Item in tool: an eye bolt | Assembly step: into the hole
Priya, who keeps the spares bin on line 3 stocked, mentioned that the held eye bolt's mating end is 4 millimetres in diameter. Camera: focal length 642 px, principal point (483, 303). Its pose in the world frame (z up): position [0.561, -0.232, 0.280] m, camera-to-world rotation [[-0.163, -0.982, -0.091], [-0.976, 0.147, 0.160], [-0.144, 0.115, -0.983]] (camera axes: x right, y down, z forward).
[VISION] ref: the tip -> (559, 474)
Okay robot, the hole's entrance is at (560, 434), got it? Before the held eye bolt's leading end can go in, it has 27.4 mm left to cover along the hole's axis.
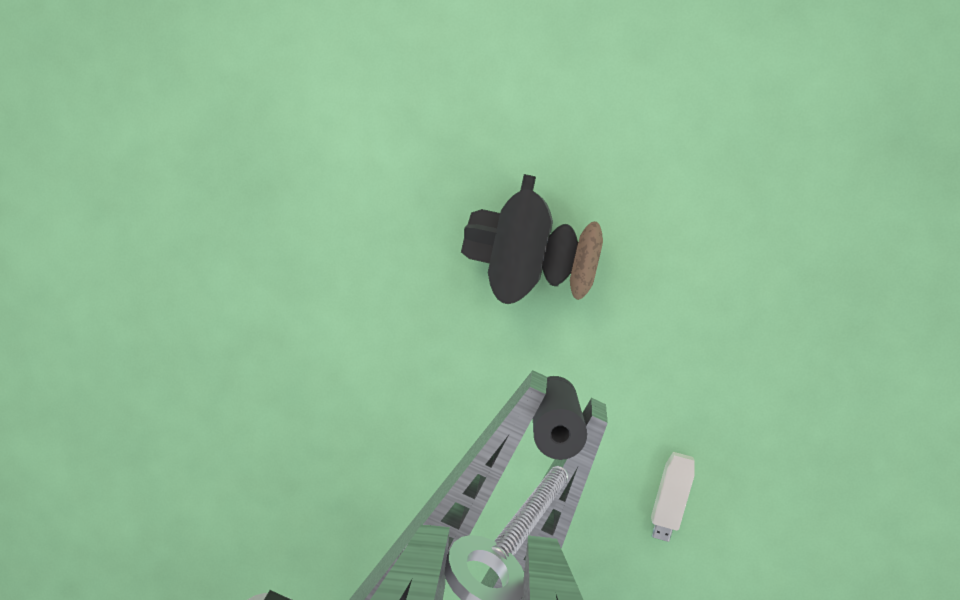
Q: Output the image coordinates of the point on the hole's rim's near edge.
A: (559, 425)
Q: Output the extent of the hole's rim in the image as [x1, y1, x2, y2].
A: [551, 425, 569, 443]
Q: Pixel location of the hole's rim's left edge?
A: (551, 435)
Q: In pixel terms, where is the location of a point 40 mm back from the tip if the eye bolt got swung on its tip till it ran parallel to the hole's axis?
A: (575, 595)
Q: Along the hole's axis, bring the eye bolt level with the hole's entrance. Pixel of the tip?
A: (552, 426)
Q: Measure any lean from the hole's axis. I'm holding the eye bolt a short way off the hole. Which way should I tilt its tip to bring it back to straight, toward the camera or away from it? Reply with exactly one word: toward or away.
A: toward
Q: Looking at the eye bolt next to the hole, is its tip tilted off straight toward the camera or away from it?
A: Its tip is tilted off away from the camera.
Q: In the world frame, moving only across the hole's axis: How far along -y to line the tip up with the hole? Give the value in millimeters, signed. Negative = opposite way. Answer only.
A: +2
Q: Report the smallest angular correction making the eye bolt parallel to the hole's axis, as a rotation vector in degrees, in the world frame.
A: [20, -4, 1]
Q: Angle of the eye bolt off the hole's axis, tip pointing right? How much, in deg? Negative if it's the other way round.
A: +20
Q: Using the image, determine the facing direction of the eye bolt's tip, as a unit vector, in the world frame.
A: [0.01, -0.28, -0.96]
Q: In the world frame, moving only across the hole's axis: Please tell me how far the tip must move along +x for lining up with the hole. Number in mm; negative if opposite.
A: -2
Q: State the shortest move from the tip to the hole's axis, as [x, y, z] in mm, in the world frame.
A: [-2.4, -1.5, -0.3]
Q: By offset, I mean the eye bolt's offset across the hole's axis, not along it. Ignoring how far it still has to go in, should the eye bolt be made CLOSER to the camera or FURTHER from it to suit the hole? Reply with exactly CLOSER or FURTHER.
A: FURTHER
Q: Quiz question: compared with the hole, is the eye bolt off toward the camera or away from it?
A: Toward it
